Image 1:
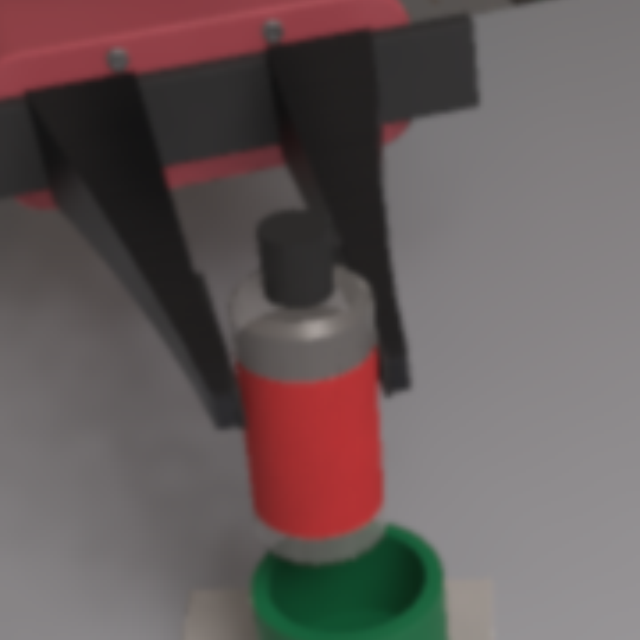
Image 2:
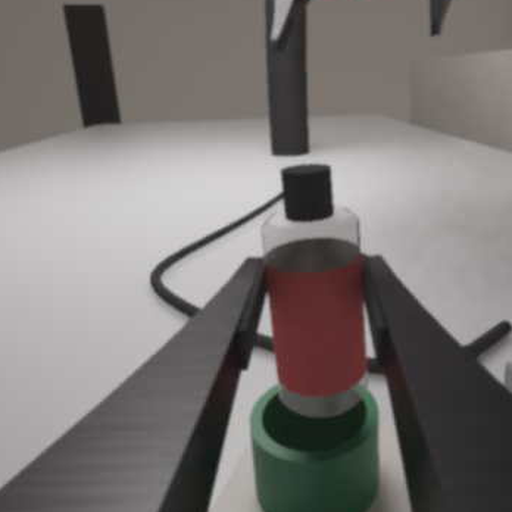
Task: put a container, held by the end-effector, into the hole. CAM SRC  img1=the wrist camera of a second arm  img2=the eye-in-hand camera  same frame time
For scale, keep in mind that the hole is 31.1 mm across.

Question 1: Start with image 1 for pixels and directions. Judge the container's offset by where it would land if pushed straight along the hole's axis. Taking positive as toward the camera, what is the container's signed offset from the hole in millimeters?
-3.8 mm

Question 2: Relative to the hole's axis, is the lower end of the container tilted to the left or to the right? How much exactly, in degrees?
2° left

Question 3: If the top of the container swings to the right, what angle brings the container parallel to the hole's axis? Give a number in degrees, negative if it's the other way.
-2

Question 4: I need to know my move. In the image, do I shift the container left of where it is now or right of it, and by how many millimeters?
Right of it, 3.6 mm

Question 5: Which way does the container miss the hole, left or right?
left
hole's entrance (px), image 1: (347, 579)
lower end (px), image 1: (321, 529)
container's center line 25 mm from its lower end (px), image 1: (311, 421)
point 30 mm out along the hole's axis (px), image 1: (331, 454)
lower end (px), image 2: (324, 391)
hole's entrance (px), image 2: (314, 411)
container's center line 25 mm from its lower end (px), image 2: (317, 311)
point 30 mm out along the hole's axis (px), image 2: (310, 320)
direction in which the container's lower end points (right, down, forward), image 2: [0.06, 0.96, 0.27]
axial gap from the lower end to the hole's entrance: 9.9 mm
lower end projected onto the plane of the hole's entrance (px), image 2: (325, 421)
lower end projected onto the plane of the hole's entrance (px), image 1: (327, 569)
